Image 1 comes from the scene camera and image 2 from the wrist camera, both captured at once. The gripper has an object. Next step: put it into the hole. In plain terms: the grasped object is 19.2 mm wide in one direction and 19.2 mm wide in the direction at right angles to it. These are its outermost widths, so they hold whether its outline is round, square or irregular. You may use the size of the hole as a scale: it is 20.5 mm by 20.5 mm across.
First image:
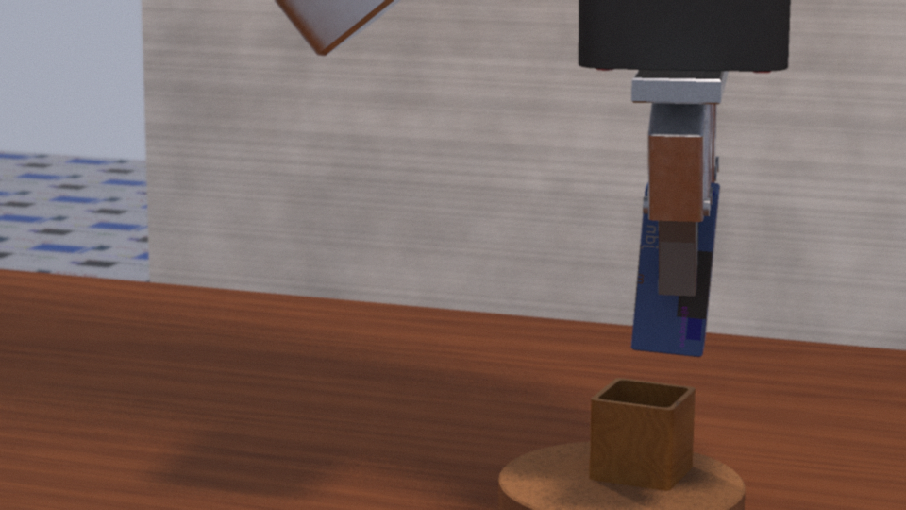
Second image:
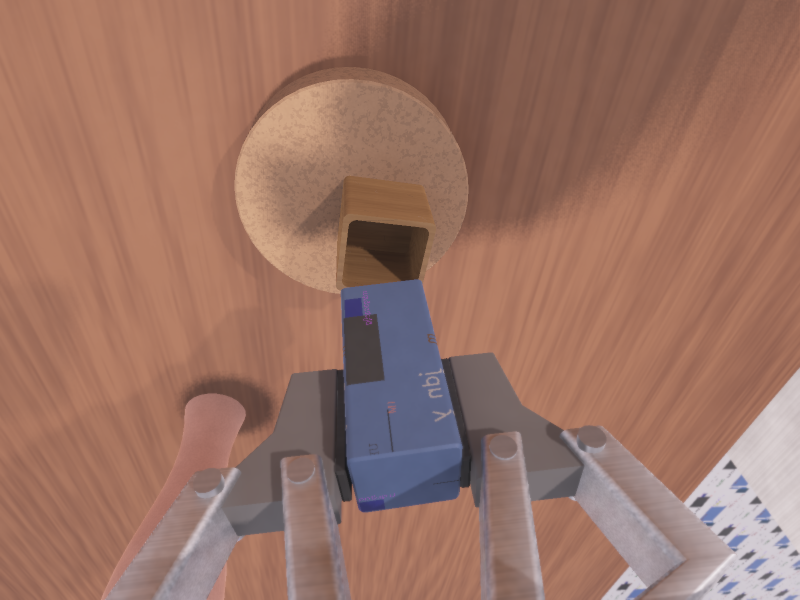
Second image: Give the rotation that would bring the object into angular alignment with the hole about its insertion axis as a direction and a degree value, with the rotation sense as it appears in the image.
clockwise 13 deg

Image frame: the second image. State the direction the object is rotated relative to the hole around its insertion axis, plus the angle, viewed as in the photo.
counterclockwise, 13°

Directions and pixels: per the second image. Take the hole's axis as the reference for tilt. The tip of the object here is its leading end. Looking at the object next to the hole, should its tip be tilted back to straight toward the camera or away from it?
Its tip should be tilted back away from the camera.

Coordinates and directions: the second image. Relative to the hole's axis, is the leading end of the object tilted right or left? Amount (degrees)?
left, 1 degree

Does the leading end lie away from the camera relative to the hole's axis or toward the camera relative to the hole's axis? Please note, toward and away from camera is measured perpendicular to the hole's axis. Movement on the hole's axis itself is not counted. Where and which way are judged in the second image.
away

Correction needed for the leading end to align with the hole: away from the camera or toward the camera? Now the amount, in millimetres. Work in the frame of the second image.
toward, 6.4 mm

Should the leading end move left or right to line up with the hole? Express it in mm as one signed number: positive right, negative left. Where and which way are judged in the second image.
1.5

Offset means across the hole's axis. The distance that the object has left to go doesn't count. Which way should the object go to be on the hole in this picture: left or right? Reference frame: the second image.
right
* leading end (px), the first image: (668, 345)
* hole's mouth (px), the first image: (643, 393)
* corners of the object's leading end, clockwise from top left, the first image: (637, 334), (703, 341), (700, 357), (632, 350)
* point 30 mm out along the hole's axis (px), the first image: (647, 287)
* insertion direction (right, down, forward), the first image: [-0.01, 0.98, 0.22]
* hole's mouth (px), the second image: (384, 258)
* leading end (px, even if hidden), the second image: (384, 312)
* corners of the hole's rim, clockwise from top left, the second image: (349, 219), (430, 228), (415, 292), (341, 286)
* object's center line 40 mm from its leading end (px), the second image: (404, 459)
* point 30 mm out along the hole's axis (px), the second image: (393, 335)
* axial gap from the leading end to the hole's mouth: 14.4 mm
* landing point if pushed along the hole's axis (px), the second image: (380, 278)
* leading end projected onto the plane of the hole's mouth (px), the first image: (666, 396)

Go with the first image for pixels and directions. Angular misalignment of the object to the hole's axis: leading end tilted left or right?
left

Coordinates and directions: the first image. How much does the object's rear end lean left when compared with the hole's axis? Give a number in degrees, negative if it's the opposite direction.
-3
